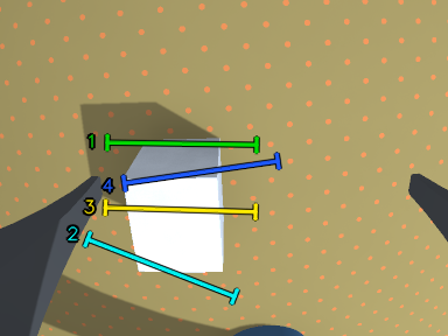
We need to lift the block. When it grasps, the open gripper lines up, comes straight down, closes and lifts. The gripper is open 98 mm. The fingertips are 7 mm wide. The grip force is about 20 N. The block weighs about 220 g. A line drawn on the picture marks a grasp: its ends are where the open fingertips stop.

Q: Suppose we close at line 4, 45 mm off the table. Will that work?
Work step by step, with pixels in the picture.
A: Open fingertips: (124, 183) and (277, 161)
Way in: clear.
The fingers overlap it by 23 mm from their tips.
Width at the pads: 56 mm
Once gripped, the pads press on it about 10° from head-on.
Weight: about 220 g
Center of mass: (180, 202), 24 mm horizontally from the middle of where it's gripped
The pads can hold that.
Answer: Yes
